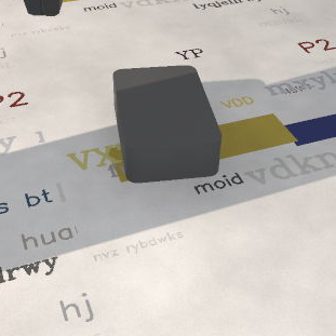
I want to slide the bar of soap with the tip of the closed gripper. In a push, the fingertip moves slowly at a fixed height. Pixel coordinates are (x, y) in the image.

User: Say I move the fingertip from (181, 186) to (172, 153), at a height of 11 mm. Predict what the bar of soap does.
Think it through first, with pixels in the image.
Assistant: In the image, it goes mostly up.
The center of mass is at (163, 119).
The push's line passes through the center of mass.
Pushing up, through the center of mass, slides it with almost no turn.
Answer: It slides along with almost no turn.
